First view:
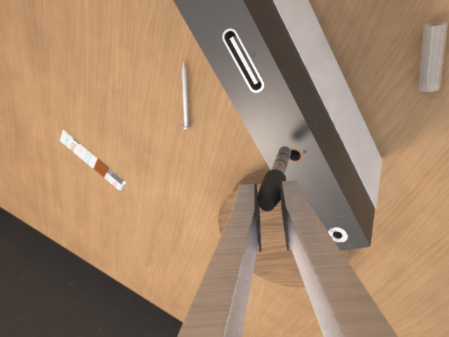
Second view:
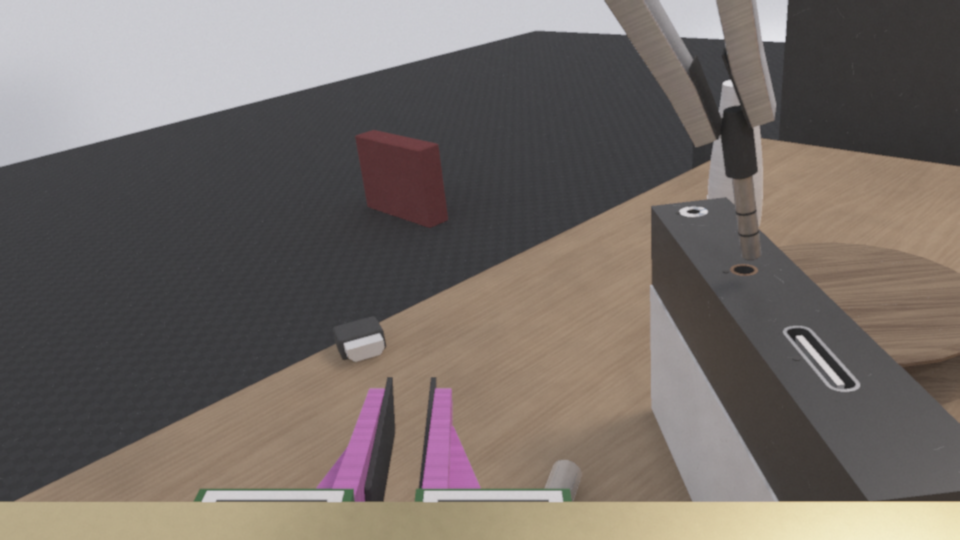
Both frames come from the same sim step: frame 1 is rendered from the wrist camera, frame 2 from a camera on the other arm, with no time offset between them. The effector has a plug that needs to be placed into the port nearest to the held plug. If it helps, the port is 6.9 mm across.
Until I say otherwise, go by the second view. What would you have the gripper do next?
Swing the plug's back end 8° right and 3° away from the camera, pivoting on its tip. Shift the plug 2.2 mm left and 6.7 mm away from the camera. Then guide it straight in.
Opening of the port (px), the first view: (294, 155)
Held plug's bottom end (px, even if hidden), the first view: (285, 151)
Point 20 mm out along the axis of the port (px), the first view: (284, 174)
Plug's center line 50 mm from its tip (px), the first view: (266, 203)
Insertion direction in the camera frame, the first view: [0.41, -0.50, 0.76]
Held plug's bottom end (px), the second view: (751, 257)
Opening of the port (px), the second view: (743, 269)
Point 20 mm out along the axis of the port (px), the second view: (746, 215)
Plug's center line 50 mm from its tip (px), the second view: (734, 110)
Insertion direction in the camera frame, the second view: [0.10, 0.90, 0.42]
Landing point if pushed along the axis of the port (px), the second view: (750, 279)
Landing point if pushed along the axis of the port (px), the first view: (289, 144)
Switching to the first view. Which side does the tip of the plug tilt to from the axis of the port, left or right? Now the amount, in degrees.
Left, 5°
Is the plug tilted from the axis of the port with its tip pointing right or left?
Left
